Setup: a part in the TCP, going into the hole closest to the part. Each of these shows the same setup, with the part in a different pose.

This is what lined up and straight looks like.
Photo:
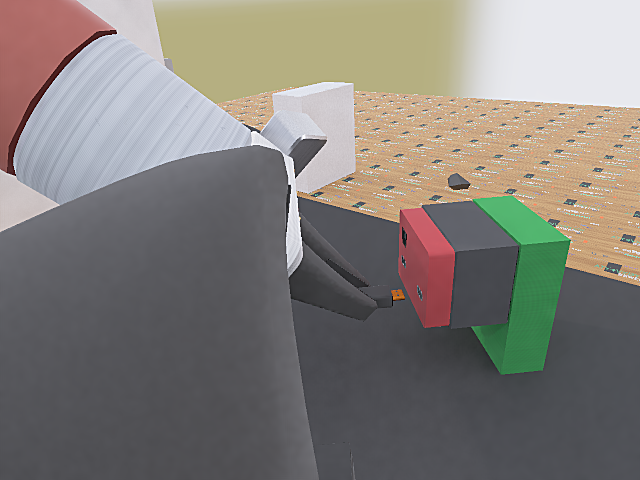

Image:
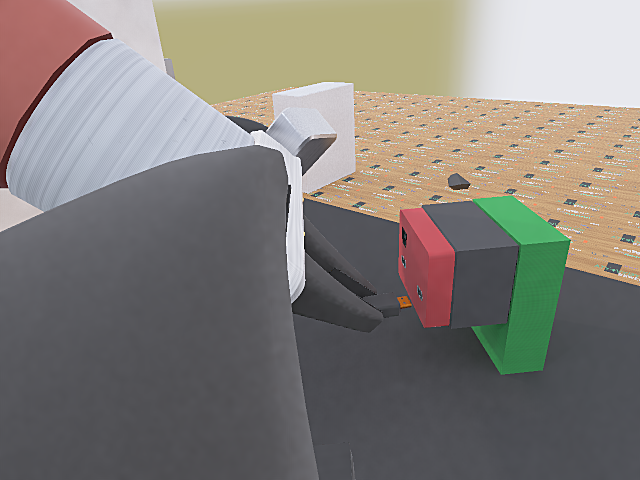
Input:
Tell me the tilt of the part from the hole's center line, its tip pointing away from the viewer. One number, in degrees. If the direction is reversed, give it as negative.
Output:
5
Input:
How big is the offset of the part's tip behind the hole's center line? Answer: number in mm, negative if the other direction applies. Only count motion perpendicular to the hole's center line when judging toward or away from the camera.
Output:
-4
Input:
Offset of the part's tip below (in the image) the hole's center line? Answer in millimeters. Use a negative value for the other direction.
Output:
4
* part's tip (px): (408, 301)

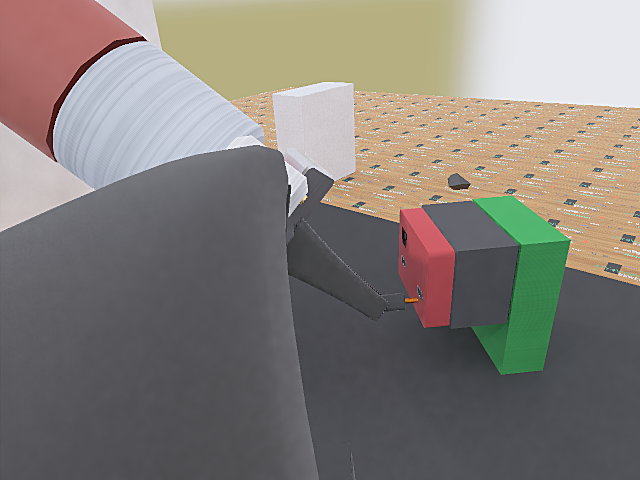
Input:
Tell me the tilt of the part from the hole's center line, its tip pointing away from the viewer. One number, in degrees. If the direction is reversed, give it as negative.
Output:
0
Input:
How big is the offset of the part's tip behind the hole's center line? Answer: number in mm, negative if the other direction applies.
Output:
-10
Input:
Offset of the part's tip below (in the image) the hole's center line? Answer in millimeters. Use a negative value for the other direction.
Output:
3
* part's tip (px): (415, 299)

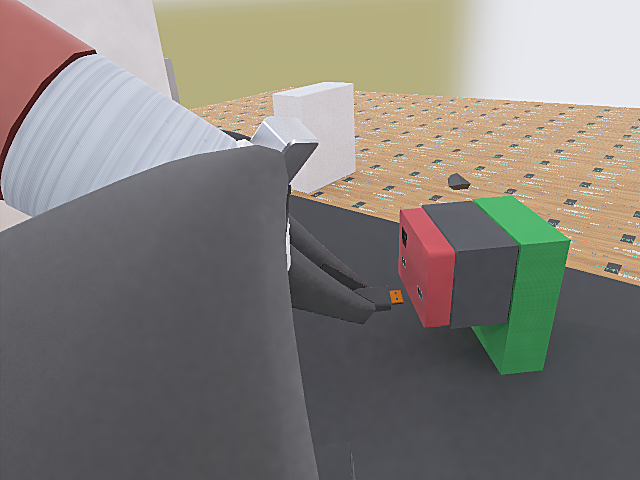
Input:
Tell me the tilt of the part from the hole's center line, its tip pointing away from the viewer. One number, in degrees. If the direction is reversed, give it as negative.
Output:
0
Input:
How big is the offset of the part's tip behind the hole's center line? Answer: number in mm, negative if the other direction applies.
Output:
-2
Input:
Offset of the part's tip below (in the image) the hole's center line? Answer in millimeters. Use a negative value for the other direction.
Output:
1
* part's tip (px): (402, 296)

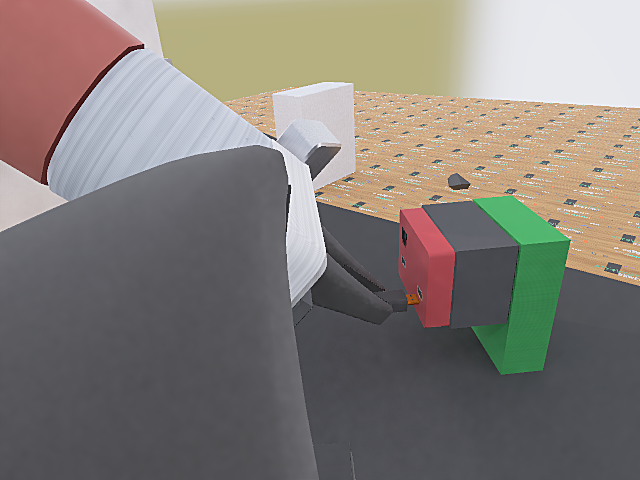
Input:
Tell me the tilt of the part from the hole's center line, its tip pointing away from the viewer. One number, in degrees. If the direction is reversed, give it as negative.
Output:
0
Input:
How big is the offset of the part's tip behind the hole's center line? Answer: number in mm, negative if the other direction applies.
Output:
6
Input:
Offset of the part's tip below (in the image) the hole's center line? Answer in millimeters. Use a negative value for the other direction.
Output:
3
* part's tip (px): (417, 298)
